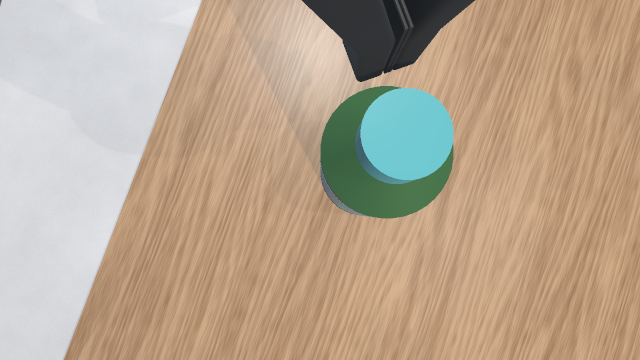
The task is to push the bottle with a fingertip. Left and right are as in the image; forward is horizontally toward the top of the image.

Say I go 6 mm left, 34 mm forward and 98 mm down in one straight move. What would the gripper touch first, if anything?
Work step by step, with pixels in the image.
Path of the gripper's tip: [379, 50] to [344, 52]
Height above the table: 128 mm to 30 mm
Nothing is in the way.
Answer: Nothing
